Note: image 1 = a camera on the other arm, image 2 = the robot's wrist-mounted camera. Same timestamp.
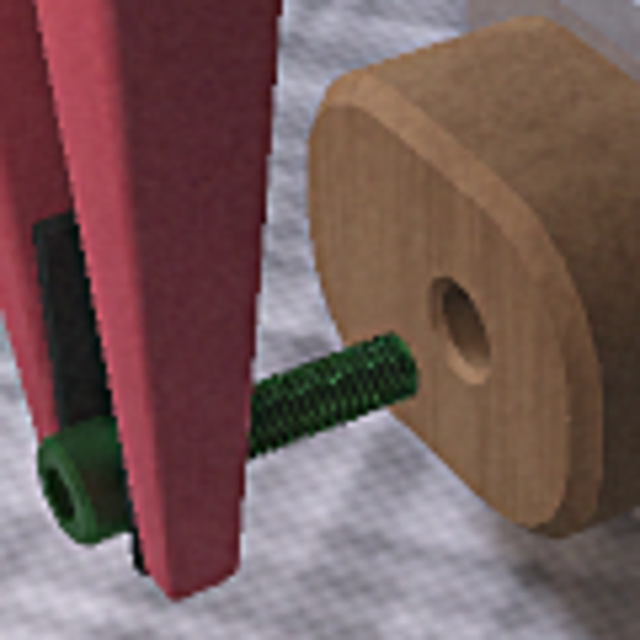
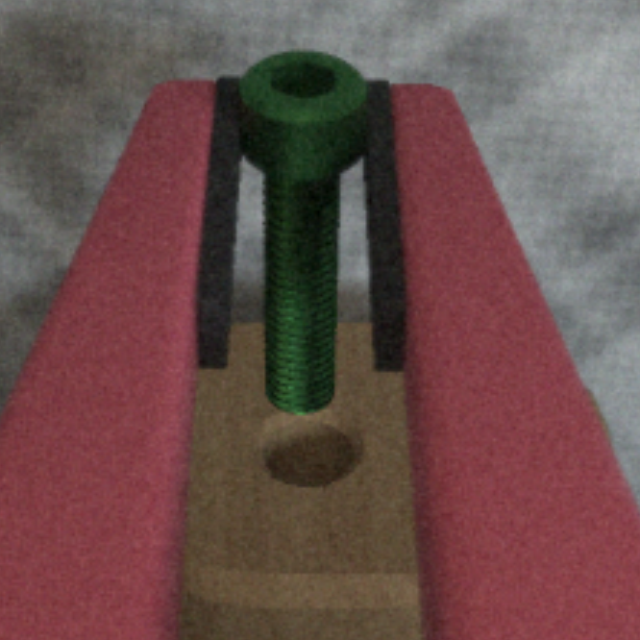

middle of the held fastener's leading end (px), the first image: (401, 364)
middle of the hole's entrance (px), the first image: (459, 330)
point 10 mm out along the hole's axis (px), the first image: (336, 377)
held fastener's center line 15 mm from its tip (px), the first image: (211, 437)
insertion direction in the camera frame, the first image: [0.80, -0.38, 0.46]
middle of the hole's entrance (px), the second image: (307, 446)
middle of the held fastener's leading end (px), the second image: (300, 391)
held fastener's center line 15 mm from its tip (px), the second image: (301, 226)
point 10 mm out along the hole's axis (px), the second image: (308, 346)
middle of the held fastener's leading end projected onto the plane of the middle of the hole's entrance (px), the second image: (300, 441)
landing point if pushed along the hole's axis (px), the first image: (463, 340)
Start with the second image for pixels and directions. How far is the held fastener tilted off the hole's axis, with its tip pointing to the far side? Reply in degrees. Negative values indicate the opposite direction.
0.0
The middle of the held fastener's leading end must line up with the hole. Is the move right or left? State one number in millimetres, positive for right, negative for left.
0.6
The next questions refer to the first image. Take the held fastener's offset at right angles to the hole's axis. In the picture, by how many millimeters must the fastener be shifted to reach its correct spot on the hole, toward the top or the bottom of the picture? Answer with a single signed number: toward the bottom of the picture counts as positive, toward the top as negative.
-0.7 mm
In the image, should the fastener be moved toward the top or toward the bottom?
Top
